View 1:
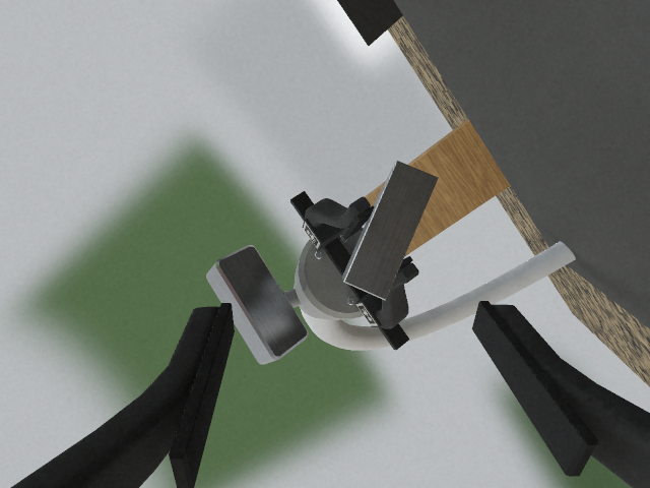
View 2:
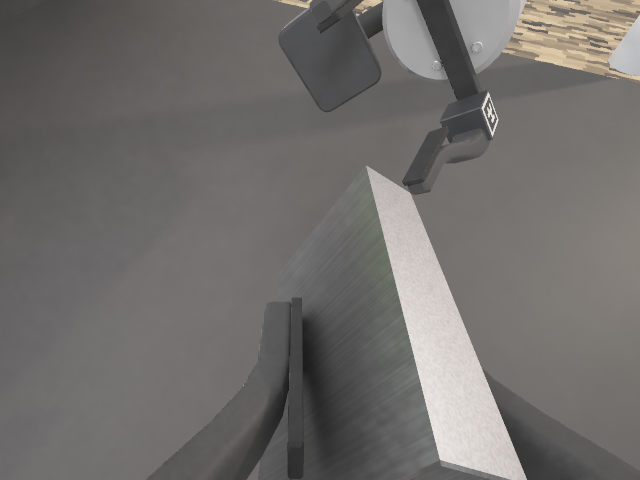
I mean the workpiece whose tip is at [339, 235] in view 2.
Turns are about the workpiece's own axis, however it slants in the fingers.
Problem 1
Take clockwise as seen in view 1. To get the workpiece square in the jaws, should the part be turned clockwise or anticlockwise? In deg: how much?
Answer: Clockwise, 31°

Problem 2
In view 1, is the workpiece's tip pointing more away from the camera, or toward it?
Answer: Toward

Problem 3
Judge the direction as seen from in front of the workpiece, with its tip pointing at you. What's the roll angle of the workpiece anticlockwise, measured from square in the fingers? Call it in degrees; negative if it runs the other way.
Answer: 31
